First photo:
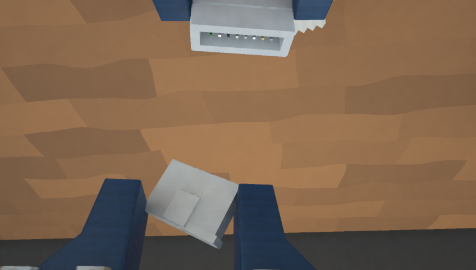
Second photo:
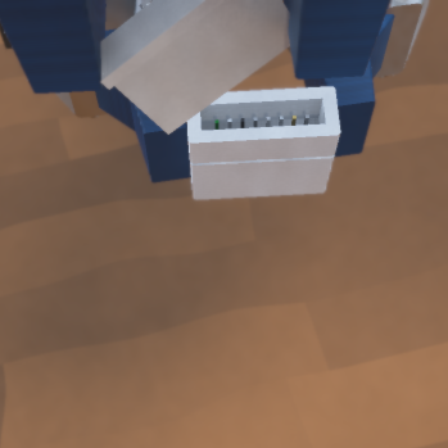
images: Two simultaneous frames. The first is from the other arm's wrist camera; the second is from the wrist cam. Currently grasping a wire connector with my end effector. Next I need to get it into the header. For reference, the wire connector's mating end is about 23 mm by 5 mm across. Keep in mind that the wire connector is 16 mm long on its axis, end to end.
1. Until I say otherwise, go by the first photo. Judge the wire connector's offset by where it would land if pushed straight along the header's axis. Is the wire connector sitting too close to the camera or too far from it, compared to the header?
Too far
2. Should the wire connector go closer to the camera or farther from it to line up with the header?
Closer
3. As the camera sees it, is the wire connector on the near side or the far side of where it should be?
the far side
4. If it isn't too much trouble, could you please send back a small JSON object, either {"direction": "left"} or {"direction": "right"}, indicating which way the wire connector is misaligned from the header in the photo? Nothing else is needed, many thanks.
{"direction": "left"}
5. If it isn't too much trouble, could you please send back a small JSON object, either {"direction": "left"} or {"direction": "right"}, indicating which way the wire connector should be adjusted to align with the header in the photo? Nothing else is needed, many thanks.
{"direction": "right"}
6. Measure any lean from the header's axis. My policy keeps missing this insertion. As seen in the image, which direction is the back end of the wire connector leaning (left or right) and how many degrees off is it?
Left, 26 degrees
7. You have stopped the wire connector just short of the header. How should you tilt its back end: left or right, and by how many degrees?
Right, 26°
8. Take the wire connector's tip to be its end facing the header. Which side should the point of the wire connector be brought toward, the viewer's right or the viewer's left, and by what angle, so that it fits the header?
The viewer's left, 26°
